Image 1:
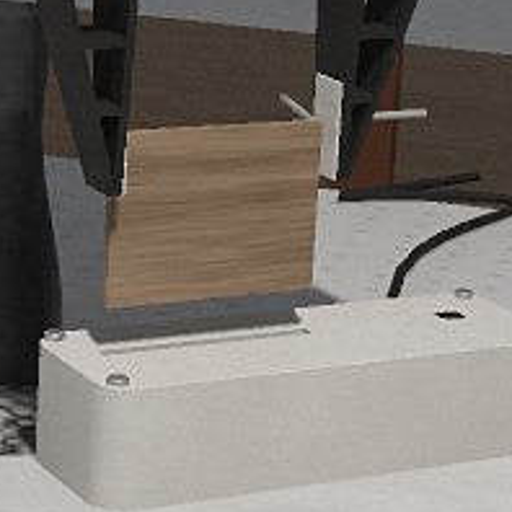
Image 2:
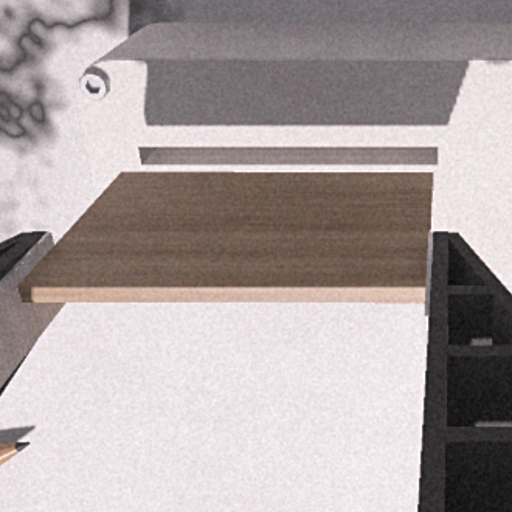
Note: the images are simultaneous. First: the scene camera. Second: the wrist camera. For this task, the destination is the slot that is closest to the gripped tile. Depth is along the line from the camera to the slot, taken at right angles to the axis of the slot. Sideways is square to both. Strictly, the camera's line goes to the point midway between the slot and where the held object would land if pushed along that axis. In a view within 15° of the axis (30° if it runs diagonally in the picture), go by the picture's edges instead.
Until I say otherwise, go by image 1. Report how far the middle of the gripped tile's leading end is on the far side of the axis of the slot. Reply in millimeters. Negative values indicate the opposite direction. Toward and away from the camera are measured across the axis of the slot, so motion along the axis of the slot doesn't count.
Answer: 0.0
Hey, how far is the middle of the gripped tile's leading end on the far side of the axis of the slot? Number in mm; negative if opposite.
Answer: 0.0
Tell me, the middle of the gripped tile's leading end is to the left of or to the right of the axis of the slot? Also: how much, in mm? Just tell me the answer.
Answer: 0.1 mm left
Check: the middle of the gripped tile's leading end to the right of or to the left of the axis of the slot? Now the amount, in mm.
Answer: 0.1 mm left
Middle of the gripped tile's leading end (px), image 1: (209, 297)
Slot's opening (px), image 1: (206, 341)
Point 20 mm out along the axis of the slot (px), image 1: (210, 274)
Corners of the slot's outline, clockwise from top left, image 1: (96, 350), (304, 328), (312, 333), (103, 355)
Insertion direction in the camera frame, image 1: [-0.07, 0.97, 0.24]
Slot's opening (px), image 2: (288, 155)
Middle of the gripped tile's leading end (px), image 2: (278, 178)
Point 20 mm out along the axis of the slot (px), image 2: (272, 190)
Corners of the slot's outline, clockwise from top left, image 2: (137, 146), (438, 146), (438, 165), (141, 165)
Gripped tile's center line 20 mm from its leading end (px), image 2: (259, 217)
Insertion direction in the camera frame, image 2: [0.00, -0.49, 0.87]
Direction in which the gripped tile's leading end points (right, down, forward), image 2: [0.00, -0.49, 0.87]
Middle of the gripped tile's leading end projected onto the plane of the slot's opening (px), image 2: (288, 155)
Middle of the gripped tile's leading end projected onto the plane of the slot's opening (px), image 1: (206, 341)
